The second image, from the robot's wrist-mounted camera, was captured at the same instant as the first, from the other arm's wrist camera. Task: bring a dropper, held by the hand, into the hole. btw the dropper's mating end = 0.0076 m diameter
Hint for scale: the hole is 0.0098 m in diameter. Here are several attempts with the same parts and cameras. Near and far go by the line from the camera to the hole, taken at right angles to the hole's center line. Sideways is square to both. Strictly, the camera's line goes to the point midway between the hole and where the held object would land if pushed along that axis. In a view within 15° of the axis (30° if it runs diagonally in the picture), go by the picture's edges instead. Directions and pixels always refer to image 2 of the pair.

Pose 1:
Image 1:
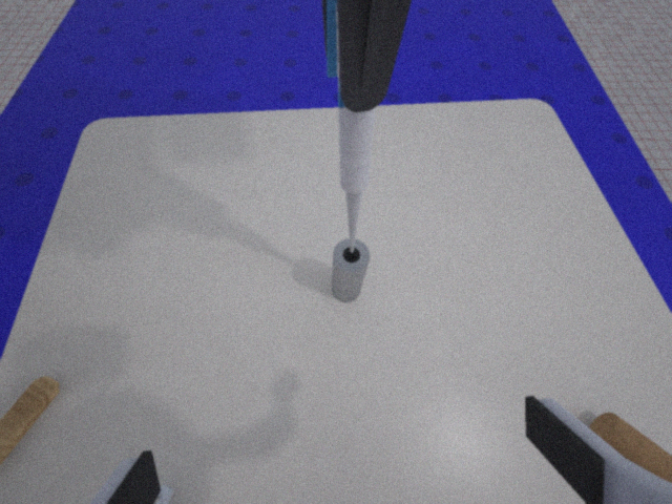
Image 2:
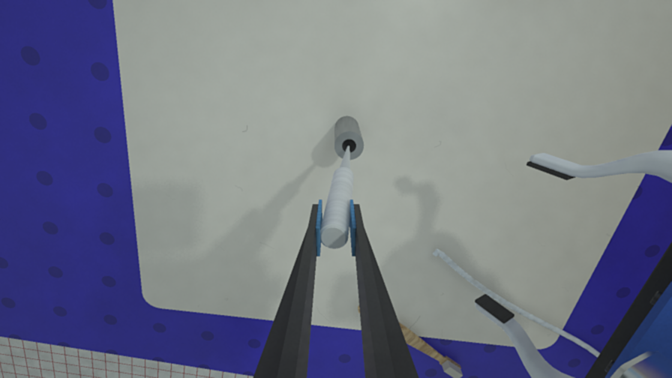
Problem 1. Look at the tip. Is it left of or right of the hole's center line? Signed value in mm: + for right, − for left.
-1
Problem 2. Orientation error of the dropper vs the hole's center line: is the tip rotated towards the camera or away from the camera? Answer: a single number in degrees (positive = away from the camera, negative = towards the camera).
-1
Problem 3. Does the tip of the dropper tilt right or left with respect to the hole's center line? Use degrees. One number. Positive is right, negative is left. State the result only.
+5
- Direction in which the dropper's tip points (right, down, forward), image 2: [0.08, -0.42, 0.91]
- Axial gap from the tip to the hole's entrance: 3 mm

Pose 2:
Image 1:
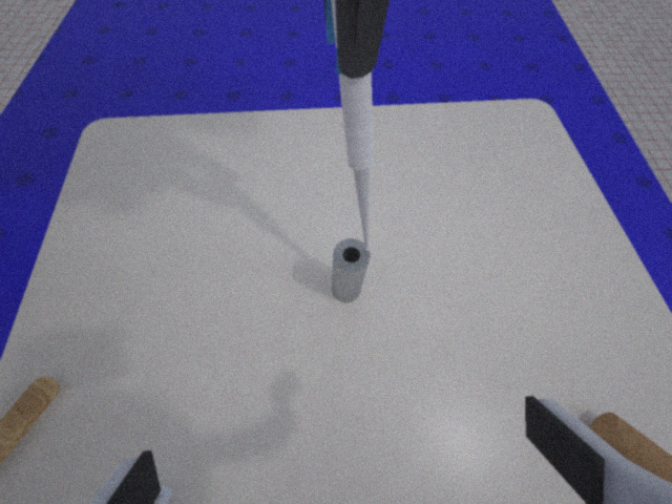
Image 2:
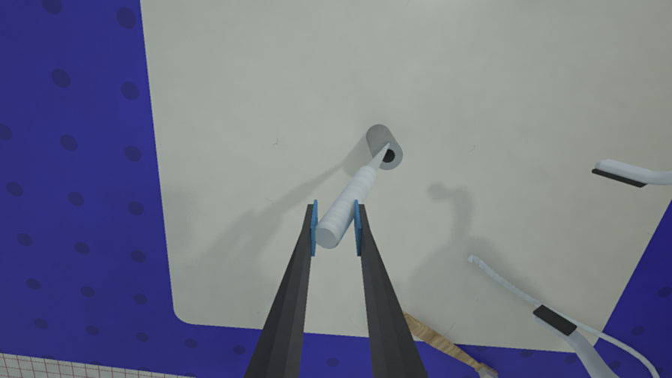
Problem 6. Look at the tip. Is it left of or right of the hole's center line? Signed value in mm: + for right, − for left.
+4
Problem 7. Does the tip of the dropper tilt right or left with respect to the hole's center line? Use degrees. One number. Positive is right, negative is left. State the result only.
+20
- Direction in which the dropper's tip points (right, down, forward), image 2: [0.34, -0.43, 0.83]
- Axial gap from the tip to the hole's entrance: 1 mm
